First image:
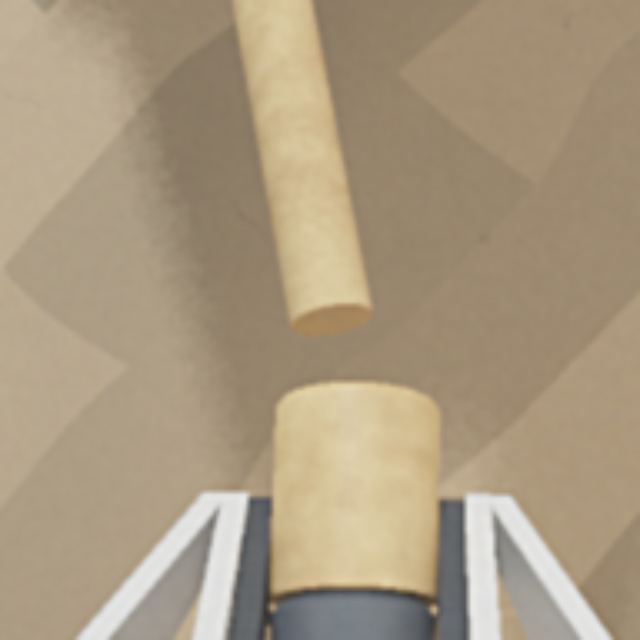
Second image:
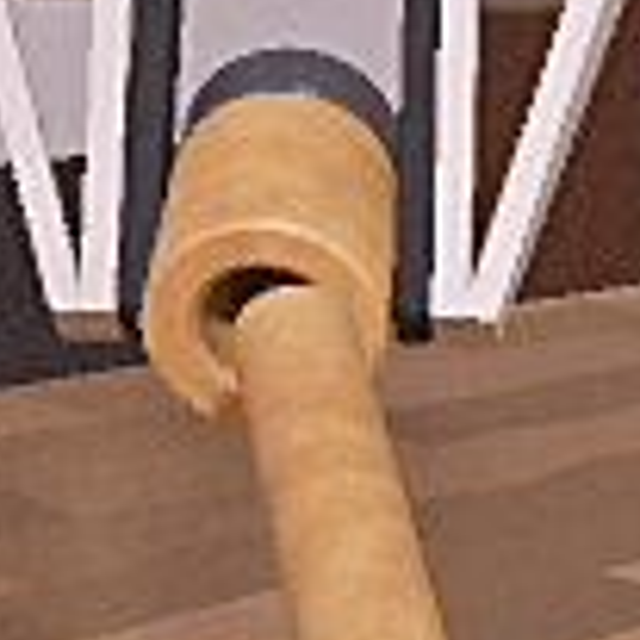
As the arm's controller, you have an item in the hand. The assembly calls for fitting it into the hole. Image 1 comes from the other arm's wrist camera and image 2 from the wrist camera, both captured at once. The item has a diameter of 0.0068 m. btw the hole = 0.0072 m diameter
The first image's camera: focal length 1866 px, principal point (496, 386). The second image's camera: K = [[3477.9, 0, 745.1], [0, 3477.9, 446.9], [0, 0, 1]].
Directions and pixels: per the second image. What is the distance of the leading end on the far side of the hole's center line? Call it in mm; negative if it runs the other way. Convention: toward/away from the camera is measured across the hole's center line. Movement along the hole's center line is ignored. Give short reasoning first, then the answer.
The second image: leading end at (294, 340), hole at (263, 330)
The first image: leading end at (331, 319), hole at (358, 406)
Let g be the gap along the axis, d the offset away from the second image's camera, and s the offset to the right in the second image
s ≈ 1.7 mm
In the second image it looks 0.2 mm out along the axis: 0.5 g + 0.87 d - 0.01 s = 0.2
In the first image it looks 7.2 mm out along the axis: 0.95 g - 0.29 d - 0.06 s = 7.2
Solving: g = 6.6 mm, d = -3.5 mm
Final answer: -3.5

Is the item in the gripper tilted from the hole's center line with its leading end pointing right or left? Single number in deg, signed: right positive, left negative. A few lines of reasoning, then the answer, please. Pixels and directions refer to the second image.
Leading end at (294, 340)
20 mm back along its center line: (346, 546)
If it were straight, that would be at (264, 542)
The difference has a component of 82.0 px right
At about 20.67 px/mm, that's 82.0 / 20.67 = 4.0 mm
Its rear end leans asin(4.0 / 20) = 12° that way, so its leading end points left
Final answer: -12

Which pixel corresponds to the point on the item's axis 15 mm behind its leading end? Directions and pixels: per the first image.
(301, 158)

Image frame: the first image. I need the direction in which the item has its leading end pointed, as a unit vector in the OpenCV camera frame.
[0.20, 0.93, -0.31]

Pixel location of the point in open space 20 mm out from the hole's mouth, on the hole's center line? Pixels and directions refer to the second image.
(231, 523)

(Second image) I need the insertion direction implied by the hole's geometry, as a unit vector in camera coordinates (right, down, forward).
[-0.04, -0.52, 0.86]

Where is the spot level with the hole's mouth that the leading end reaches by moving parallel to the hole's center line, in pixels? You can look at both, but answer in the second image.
(302, 282)

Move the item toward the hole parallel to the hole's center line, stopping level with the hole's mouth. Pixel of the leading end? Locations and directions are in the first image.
(329, 395)

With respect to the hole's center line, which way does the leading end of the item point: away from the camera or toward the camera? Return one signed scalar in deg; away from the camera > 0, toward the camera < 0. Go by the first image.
-2

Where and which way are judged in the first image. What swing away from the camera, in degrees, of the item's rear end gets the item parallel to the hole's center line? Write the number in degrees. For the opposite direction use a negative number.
-2
